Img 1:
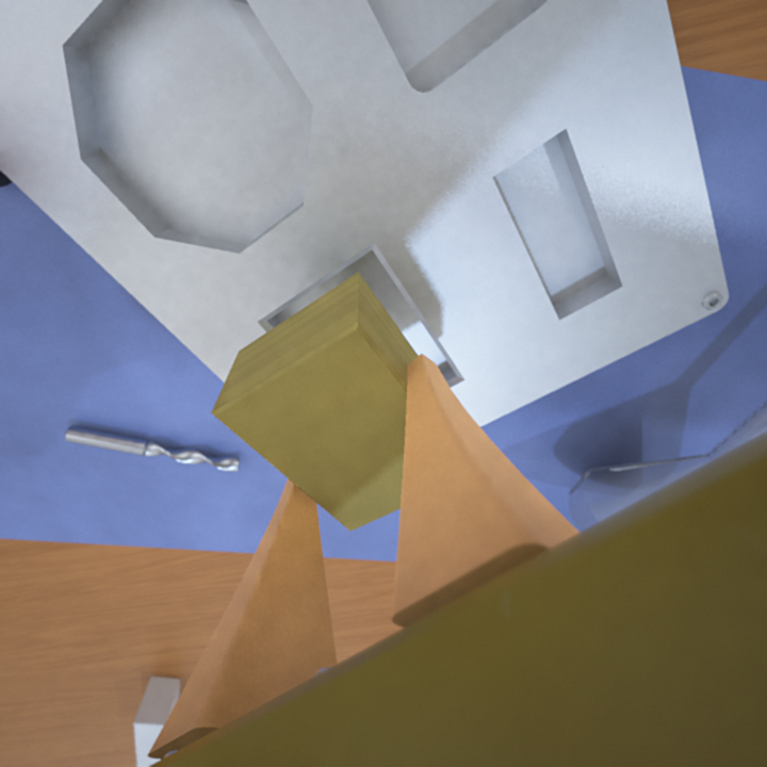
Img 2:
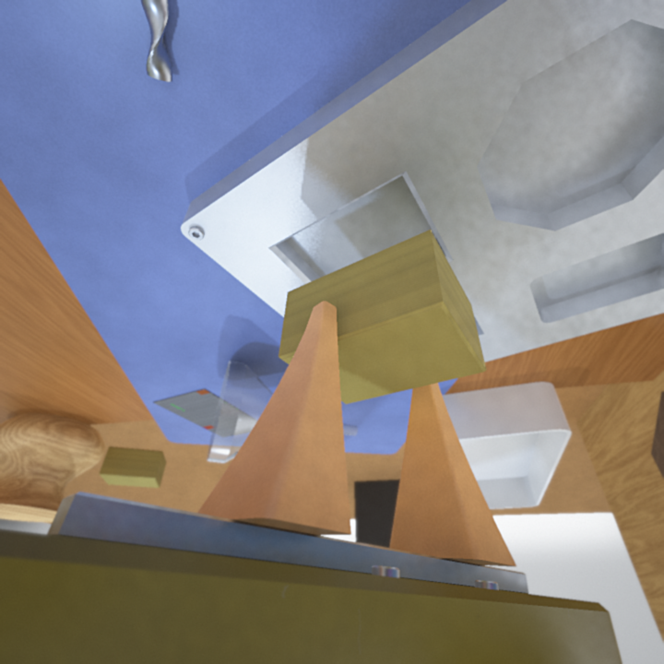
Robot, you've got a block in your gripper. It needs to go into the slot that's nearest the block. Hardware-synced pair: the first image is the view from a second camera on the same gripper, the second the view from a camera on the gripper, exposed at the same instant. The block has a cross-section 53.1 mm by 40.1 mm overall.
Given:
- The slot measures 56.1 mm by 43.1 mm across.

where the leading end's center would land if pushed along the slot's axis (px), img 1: [356, 339]
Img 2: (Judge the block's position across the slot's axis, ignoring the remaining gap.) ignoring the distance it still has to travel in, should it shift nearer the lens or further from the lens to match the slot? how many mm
further from the lens, 2.4 mm
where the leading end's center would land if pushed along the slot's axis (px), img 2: [375, 248]
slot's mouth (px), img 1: [366, 352]
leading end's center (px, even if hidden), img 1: [354, 380]
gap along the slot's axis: 25.8 mm
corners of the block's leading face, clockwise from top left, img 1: [244, 350], [357, 275], [452, 406], [352, 458]
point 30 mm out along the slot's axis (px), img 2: [365, 311]
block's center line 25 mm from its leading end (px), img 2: [383, 355]
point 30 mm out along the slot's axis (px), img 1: [365, 402]
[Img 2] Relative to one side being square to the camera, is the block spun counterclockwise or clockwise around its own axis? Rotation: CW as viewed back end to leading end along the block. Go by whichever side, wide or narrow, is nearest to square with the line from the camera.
counterclockwise
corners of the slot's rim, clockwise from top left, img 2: [274, 248], [403, 178], [447, 259], [333, 306]
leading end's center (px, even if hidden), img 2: [380, 296]
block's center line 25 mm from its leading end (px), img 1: [353, 437]
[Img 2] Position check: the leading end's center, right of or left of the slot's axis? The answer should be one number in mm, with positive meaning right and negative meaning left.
5.7
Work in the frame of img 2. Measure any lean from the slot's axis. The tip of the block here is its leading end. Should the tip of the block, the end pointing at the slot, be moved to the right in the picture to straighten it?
No
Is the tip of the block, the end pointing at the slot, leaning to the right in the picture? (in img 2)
Yes
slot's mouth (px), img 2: [362, 254]
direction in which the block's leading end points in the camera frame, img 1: [-0.04, -0.58, 0.82]
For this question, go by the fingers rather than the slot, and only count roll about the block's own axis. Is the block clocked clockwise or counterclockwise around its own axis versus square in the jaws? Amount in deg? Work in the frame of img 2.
clockwise, 15°
